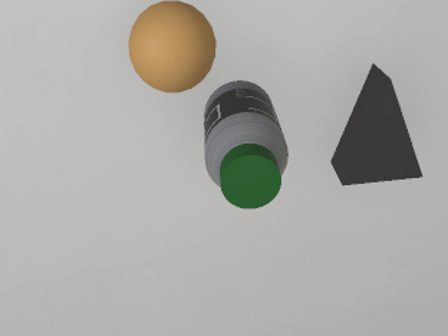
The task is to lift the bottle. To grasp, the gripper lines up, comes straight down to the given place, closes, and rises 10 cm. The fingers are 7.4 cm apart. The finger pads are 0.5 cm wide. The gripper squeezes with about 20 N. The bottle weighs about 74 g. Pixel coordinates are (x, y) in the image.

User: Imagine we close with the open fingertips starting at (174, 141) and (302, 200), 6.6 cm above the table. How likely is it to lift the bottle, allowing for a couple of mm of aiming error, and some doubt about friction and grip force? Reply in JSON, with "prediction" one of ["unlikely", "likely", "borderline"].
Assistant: {"prediction": "borderline"}
